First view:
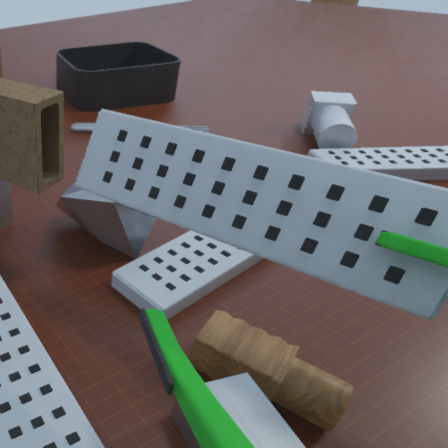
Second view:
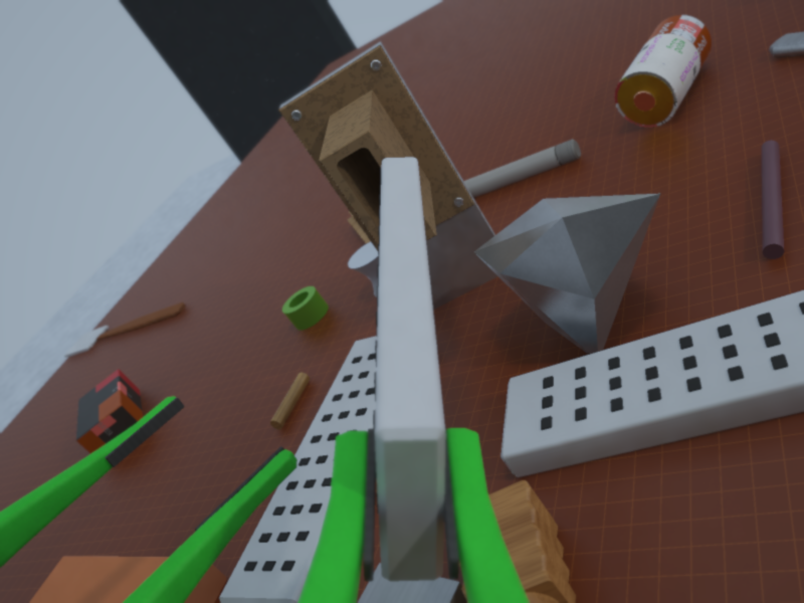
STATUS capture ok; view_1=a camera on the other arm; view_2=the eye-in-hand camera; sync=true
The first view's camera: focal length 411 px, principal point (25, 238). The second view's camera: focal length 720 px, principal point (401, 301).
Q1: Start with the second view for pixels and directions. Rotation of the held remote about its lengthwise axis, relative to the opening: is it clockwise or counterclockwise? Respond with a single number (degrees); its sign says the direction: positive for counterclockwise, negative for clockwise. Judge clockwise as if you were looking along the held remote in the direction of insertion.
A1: -30

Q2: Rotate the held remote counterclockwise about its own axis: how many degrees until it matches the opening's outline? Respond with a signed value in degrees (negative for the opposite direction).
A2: 30

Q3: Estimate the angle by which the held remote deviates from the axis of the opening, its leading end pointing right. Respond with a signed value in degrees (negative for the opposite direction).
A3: 0

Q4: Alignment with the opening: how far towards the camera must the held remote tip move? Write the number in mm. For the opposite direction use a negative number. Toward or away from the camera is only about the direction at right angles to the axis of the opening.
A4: -4.0

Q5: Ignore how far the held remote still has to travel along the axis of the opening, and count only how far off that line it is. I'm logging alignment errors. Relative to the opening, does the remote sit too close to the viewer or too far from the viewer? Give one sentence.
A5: It sits too close to the viewer.

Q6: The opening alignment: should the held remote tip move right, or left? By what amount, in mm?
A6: left, 7.6 mm

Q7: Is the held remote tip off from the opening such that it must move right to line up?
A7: no
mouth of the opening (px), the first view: (50, 145)
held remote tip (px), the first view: (91, 149)
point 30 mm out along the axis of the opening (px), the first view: (99, 160)
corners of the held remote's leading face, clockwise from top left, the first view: (99, 111), (108, 116), (84, 185), (74, 183)
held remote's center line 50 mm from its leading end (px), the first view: (187, 178)
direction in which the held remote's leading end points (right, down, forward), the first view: [-0.73, -0.37, 0.58]
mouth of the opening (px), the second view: (379, 199)
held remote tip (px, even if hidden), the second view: (400, 210)
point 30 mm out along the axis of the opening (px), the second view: (378, 233)
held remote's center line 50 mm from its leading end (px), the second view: (403, 279)
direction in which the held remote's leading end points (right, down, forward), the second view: [-0.02, -0.51, 0.86]
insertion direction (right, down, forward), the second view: [-0.02, -0.51, 0.86]
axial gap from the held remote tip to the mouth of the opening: 19.4 mm
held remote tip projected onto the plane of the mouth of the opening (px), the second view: (399, 189)
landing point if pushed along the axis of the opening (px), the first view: (61, 140)
